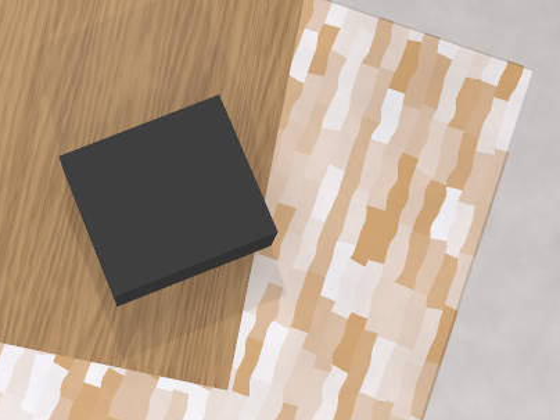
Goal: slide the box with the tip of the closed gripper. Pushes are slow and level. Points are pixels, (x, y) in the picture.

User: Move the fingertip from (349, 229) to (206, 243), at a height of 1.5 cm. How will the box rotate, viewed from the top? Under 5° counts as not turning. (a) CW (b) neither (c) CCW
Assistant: a

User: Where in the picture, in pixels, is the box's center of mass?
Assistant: (167, 202)

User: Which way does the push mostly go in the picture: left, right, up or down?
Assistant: left
